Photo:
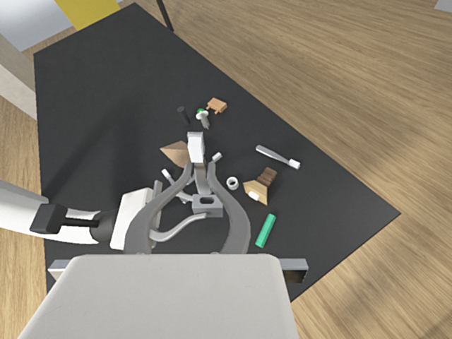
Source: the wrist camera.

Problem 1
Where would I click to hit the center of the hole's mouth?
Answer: [206, 200]
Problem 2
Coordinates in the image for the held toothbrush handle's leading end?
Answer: [205, 193]
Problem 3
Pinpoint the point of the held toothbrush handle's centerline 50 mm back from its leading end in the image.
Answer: [201, 173]
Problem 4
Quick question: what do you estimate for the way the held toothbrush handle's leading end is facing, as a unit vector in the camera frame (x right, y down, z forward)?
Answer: [-0.02, 0.49, 0.87]
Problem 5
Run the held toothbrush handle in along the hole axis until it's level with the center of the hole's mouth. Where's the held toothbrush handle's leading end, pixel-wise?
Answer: [206, 200]
